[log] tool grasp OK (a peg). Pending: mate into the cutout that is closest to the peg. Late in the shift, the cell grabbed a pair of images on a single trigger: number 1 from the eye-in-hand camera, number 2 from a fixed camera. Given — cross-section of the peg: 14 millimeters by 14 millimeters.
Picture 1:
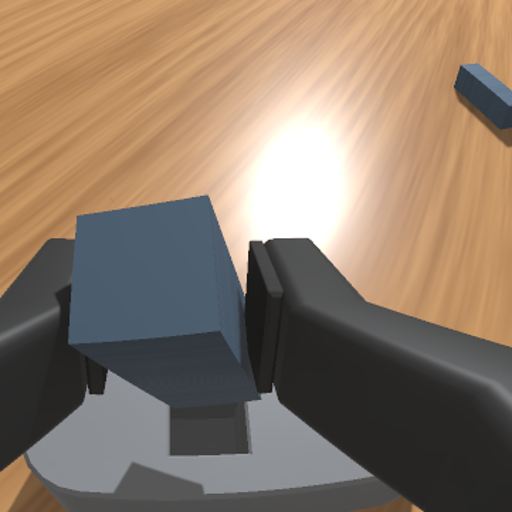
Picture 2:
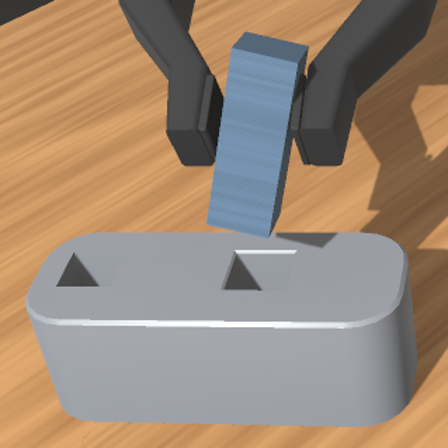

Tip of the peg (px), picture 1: (214, 364)
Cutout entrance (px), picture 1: (208, 419)
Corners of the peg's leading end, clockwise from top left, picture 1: (171, 329), (253, 318), (261, 399), (174, 408)
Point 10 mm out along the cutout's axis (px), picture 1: (211, 399)
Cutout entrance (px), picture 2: (259, 269)
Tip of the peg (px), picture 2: (244, 219)
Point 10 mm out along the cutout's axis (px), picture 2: (252, 235)
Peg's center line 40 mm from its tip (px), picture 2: (270, 48)
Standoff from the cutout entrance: 17.0 mm
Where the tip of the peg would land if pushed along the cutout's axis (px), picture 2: (255, 278)
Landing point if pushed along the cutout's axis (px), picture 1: (208, 403)

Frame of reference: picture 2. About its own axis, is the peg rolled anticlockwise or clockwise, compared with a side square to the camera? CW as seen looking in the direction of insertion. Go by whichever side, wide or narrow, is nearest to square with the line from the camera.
Clockwise

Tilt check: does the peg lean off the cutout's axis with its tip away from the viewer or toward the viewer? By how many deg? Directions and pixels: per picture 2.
Toward, 9°

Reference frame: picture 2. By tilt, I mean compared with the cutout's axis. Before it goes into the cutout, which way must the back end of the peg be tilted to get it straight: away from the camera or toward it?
The back end must be tilted 9° toward the camera.

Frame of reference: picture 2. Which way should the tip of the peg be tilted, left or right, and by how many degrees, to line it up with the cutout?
Right, 18 degrees

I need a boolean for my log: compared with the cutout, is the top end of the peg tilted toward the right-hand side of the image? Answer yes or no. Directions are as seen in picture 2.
yes

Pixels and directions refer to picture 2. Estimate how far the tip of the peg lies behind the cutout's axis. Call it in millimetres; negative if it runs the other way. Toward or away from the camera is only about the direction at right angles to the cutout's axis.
-3.2

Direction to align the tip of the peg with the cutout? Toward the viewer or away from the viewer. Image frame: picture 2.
Away
